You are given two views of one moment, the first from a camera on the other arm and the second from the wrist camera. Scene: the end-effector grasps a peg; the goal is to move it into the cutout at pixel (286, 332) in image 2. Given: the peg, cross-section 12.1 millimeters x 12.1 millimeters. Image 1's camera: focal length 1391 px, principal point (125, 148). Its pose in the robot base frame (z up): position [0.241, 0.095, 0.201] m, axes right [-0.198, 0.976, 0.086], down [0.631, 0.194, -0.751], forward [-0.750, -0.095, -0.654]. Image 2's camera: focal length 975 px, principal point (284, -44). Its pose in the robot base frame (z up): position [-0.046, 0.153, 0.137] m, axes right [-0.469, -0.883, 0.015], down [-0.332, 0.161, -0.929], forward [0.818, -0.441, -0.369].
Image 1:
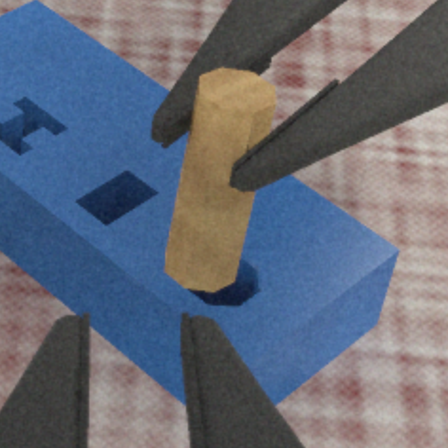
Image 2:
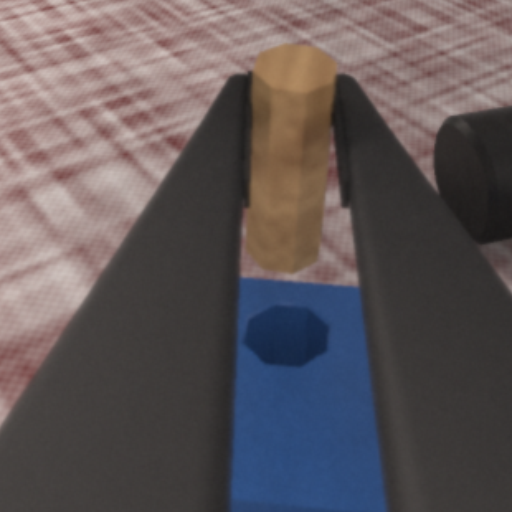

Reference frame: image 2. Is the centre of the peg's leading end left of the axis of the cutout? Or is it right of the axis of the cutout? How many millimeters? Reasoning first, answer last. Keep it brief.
Lower end at (283, 245), cutout at (286, 332)
Gap along the axis ≈ 10.0 mm
Pushed straight in, it lands at (282, 292)
Its miss has a component of 4.8 px left
Scale that way ≈ 5.98 px/mm
Offset = 4.8 / 5.98 = 0.8 mm
Answer: Left, 0.8 mm
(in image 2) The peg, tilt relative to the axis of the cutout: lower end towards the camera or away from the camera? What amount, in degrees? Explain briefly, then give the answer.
If it were straight, the peg would be seen about 52° from end-on
It's seen about 45° from end-on
Its top leans 52 - 45 = 7° towards the camera, so its lower end points away from the camera
Answer: Away, 7°
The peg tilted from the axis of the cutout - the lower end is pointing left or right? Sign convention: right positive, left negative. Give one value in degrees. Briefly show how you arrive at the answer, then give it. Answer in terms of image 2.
Lower end at (283, 245)
30 mm back along its center line: (293, 100)
If it were straight, that would be at (286, 87)
The difference has a component of 7.0 px right
At about 6.46 px/mm, that's 7.0 / 6.46 = 1.1 mm
Its top leans asin(1.1 / 30) = 2° that way, so its lower end points left
Answer: -2
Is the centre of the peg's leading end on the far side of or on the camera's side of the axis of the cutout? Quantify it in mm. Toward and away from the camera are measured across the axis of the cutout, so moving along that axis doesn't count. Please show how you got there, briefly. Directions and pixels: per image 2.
Image 2: lower end at (283, 245), cutout at (286, 332)
Image 1: lower end at (199, 267), cutout at (221, 276)
Let g be the gap along the axis, d the offset away from image 2's camera, and s the offset to the right in image 2
s ≈ -0.8 mm
In image 2 it looks 13.7 mm out along the axis: 0.73 g + 0.68 d = 13.7
In image 1 it looks 0.8 mm out along the axis: 0.7 g - 0.62 d + 0.35 s = 0.8
Solving: g = 9.9 mm, d = 9.5 mm
Answer: Far side, 9.5 mm
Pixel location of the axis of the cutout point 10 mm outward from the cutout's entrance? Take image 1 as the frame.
(229, 237)
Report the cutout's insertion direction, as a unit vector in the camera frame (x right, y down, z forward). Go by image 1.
[-0.09, 0.75, 0.65]
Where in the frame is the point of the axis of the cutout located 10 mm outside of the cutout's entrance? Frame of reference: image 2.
(287, 283)
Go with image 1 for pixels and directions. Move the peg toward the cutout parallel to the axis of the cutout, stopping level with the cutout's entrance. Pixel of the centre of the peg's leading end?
(192, 306)
